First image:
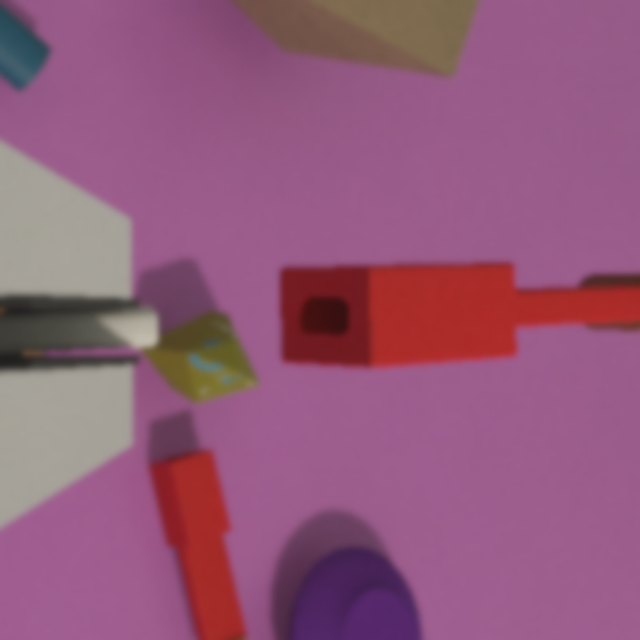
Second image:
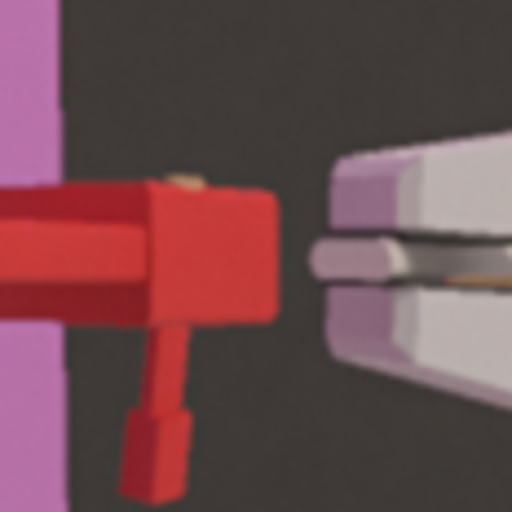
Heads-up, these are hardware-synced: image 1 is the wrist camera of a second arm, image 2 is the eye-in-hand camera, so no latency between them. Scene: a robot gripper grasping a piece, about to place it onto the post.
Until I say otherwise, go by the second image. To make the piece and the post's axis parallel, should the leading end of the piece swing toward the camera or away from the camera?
away
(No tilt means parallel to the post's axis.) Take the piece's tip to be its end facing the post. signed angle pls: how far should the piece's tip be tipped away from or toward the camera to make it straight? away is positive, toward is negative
+5°
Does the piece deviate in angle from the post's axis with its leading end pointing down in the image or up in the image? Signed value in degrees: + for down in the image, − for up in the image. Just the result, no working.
0
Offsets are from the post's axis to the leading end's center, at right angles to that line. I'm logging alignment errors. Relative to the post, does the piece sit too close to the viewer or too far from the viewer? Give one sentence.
It sits too far from the viewer.
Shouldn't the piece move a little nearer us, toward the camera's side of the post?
Yes
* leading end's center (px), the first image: (323, 316)
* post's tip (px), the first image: (137, 326)
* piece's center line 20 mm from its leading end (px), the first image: (458, 309)
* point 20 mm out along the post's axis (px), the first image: (318, 316)
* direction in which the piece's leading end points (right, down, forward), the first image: [-0.81, 0.01, -0.58]
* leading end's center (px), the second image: (196, 256)
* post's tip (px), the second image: (351, 259)
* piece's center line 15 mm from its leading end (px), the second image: (106, 254)
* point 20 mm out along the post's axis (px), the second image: (278, 259)
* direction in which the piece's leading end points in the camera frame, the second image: [0.58, 0.08, 0.81]
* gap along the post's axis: 24.6 mm
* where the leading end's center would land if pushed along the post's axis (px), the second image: (294, 256)
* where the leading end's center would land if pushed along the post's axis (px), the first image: (108, 327)
